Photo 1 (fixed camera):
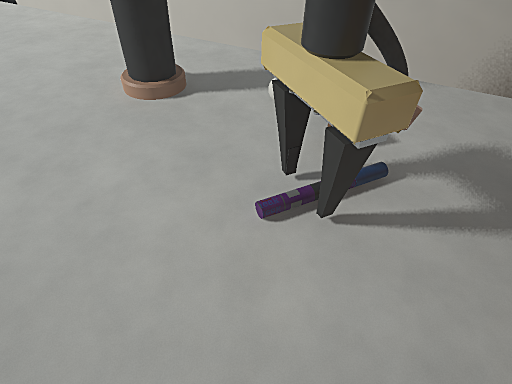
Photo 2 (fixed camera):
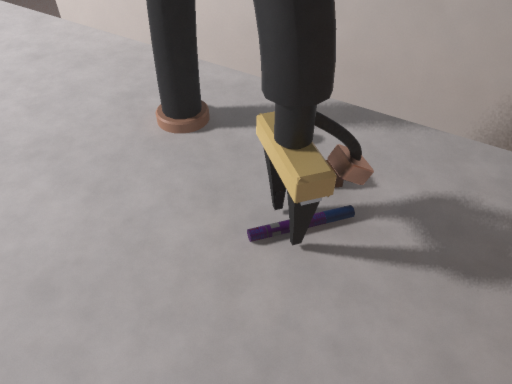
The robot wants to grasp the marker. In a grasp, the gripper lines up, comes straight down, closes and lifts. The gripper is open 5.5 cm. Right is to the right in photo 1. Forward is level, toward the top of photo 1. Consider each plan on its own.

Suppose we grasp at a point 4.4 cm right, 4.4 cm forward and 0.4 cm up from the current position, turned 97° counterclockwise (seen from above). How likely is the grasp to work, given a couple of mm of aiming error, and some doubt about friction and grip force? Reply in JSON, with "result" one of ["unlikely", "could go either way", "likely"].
{"result": "unlikely"}

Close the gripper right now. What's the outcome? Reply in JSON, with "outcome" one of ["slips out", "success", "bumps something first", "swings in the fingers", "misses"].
{"outcome": "success"}

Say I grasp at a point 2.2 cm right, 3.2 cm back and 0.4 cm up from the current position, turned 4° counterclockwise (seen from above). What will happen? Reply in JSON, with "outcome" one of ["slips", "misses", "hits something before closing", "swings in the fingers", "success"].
{"outcome": "hits something before closing"}

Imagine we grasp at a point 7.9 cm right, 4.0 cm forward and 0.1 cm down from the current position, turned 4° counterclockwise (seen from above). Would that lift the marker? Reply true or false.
true

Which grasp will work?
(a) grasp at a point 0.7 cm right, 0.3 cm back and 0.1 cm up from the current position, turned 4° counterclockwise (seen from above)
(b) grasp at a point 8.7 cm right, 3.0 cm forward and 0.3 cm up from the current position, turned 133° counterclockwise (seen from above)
(a)

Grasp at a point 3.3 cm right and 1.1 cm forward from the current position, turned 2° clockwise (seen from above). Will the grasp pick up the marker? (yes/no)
yes
